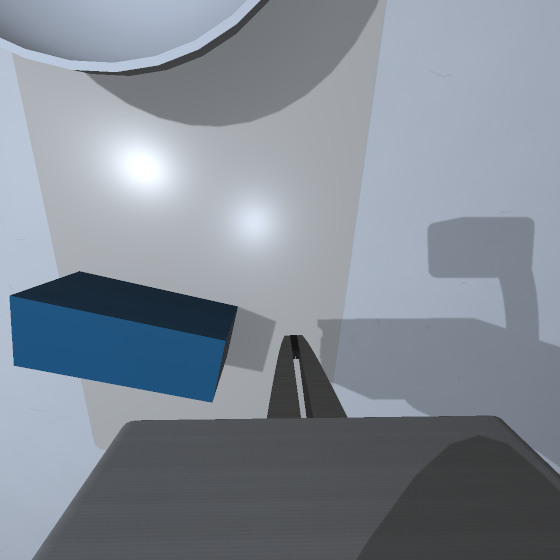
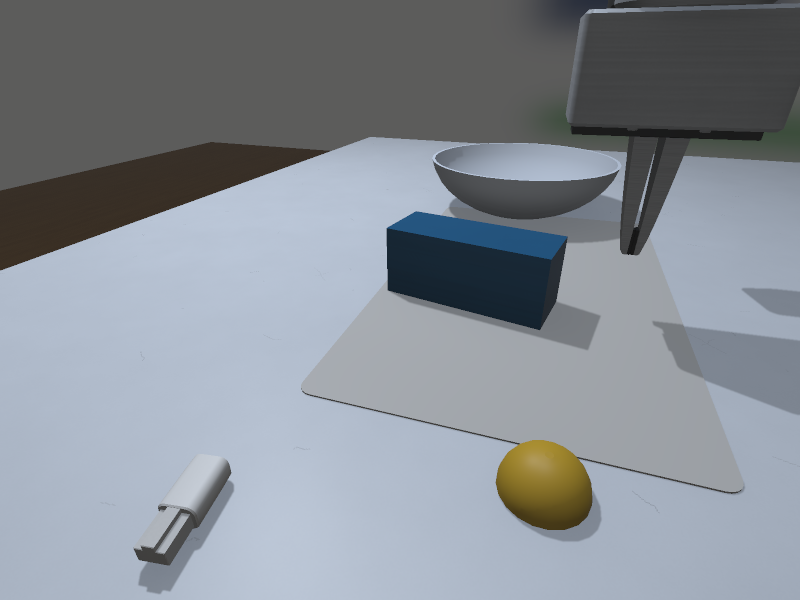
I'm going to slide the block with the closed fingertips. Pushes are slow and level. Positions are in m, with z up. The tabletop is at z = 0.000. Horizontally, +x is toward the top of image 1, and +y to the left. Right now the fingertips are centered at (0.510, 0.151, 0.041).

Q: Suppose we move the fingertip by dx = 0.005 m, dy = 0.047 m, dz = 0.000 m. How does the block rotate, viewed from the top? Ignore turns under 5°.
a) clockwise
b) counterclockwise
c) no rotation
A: c

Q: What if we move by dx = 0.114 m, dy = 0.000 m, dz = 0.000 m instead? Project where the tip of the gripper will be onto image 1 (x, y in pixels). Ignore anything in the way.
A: (297, 110)

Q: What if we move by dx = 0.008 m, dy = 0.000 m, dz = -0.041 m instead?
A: (289, 299)

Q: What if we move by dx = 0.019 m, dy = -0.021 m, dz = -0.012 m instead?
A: (326, 299)

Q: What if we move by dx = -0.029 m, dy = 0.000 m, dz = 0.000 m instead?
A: (292, 381)
